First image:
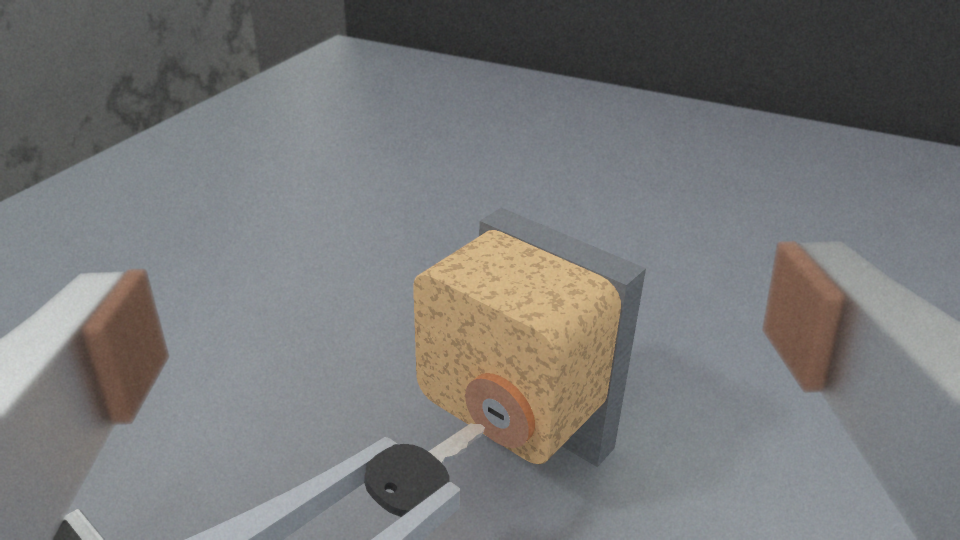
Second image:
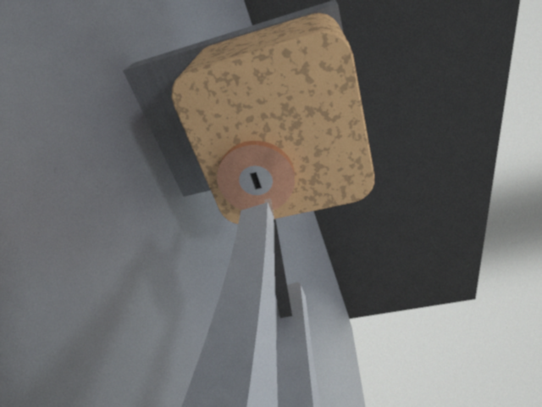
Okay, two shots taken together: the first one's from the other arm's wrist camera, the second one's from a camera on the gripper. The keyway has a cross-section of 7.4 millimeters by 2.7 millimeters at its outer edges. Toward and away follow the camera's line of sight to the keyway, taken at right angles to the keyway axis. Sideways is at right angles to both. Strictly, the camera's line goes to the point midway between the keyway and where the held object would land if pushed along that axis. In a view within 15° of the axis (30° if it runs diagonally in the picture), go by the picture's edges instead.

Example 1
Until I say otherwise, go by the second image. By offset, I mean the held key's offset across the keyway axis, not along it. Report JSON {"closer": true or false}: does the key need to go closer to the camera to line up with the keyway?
{"closer": true}
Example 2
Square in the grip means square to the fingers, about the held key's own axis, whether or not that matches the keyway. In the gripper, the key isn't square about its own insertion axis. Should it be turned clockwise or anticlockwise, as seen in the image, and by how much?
anticlockwise, 11°
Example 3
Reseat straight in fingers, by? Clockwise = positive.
-11°
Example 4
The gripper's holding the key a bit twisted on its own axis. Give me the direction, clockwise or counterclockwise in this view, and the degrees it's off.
Clockwise, 11°
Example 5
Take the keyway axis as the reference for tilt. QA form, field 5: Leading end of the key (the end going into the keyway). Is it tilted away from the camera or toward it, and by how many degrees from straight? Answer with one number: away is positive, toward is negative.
5°
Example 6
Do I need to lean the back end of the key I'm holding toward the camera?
No.
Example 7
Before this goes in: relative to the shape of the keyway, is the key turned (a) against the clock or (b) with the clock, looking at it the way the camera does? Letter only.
b
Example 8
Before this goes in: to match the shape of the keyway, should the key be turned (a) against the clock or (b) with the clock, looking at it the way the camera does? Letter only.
a
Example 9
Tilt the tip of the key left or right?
Right
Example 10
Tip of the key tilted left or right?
Left
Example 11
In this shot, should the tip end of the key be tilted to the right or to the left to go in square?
It should be tilted to the right.
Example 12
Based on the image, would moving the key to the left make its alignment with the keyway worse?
No
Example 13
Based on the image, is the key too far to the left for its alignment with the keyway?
No
